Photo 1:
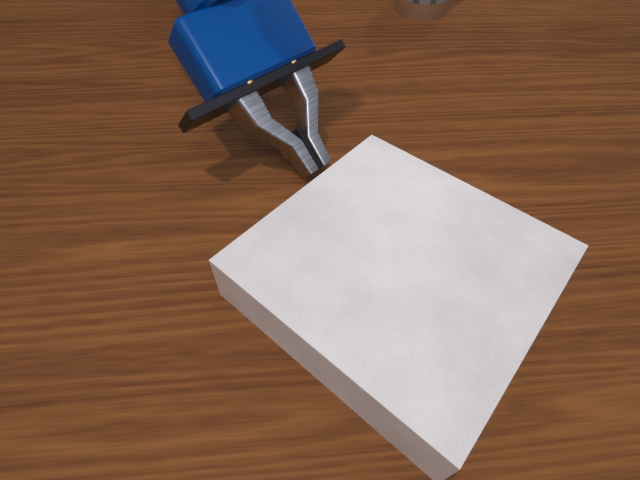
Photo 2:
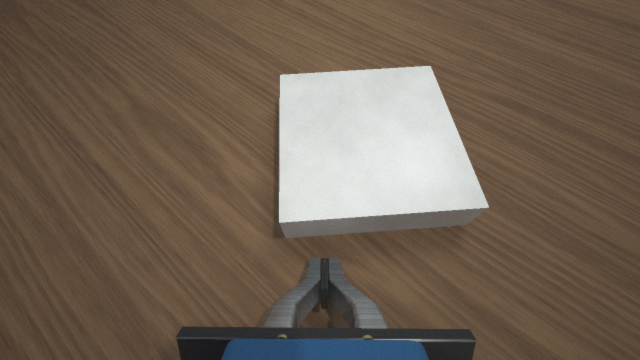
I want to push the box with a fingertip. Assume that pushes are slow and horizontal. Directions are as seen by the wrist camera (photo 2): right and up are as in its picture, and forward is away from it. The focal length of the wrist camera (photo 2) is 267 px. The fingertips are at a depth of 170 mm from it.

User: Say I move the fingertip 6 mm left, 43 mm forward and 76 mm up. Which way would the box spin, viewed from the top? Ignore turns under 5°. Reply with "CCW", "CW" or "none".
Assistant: CW
